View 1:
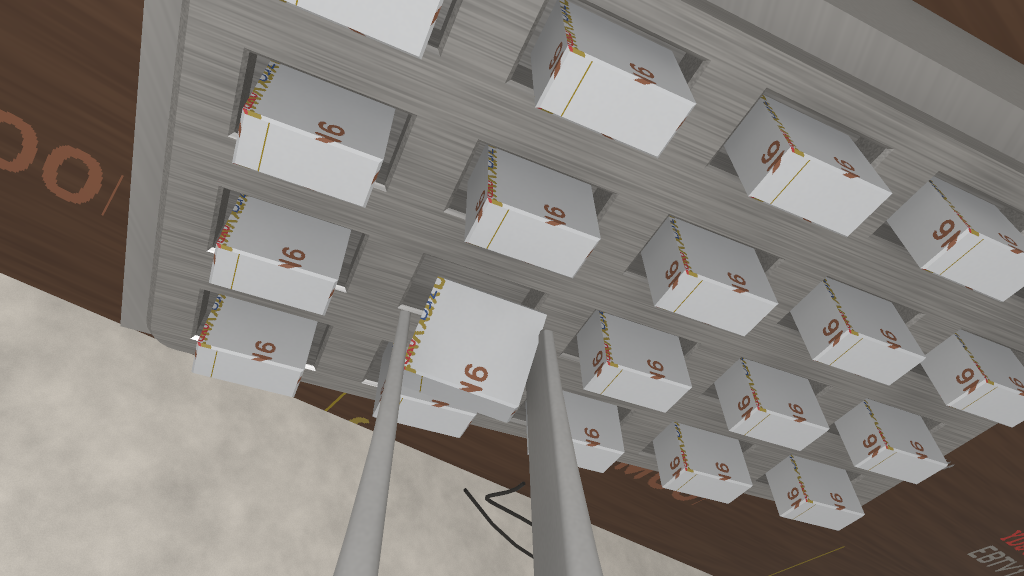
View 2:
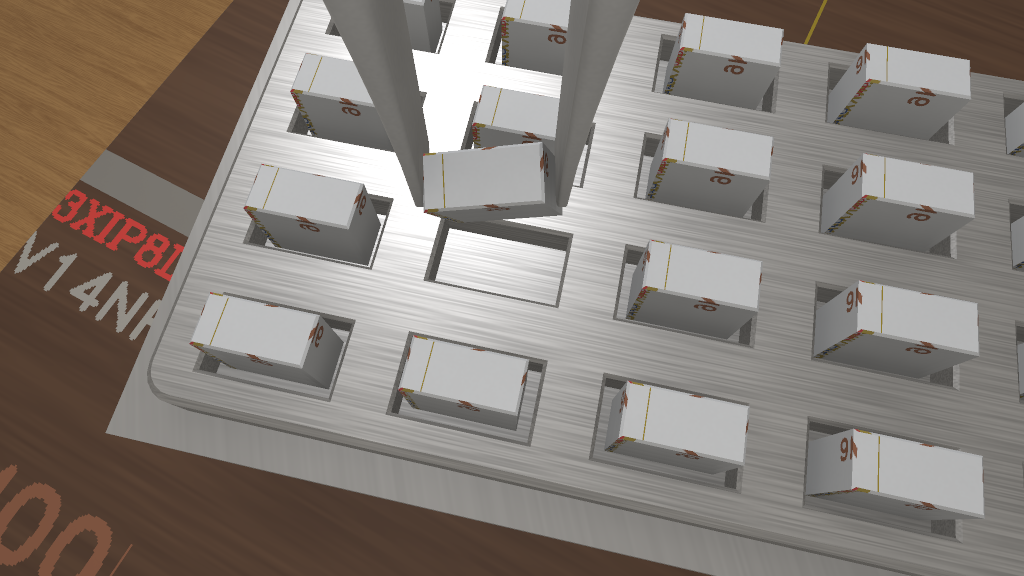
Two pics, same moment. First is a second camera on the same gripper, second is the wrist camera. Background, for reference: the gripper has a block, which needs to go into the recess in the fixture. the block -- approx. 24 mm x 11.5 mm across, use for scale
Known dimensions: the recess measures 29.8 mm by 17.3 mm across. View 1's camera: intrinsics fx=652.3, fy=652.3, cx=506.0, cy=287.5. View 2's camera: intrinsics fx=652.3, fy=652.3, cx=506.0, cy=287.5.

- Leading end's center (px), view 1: [489, 305]
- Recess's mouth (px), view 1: [472, 301]
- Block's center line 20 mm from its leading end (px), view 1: [459, 389]
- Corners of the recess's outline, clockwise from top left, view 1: [425, 256], [545, 295], [514, 340], [401, 306]
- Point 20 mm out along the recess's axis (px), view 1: [470, 366]
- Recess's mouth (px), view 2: [499, 256]
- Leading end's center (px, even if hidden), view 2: [508, 193]
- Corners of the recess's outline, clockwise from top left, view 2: [446, 211], [569, 236], [555, 304], [427, 277]
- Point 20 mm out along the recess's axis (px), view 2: [497, 218]
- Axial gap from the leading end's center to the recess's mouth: 11 mm
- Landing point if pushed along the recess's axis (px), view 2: [508, 216]
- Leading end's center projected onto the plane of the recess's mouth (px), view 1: [489, 270]

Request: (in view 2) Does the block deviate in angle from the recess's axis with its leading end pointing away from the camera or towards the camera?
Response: Away

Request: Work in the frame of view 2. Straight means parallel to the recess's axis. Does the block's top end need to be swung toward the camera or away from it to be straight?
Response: The top end needs to be swung away from the camera.

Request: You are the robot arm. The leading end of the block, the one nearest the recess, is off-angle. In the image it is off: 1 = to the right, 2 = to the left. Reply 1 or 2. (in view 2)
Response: 1

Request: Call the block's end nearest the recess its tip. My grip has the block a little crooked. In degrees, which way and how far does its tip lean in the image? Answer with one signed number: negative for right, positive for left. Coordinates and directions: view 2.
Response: -14.1°

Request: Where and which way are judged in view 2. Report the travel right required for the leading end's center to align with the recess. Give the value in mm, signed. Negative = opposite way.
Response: -2

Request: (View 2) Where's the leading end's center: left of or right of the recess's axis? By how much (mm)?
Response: Right, 2 mm

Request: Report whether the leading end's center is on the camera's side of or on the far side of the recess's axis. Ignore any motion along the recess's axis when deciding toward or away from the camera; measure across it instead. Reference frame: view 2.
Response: Far side

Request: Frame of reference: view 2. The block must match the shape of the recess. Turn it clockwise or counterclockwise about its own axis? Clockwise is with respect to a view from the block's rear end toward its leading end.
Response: Clockwise

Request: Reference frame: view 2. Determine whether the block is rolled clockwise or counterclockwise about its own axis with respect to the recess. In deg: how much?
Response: Counterclockwise, 12.4°

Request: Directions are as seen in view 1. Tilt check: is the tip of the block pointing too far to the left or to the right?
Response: right

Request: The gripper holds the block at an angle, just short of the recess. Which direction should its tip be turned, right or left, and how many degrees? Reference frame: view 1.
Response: Left, 16.8 degrees
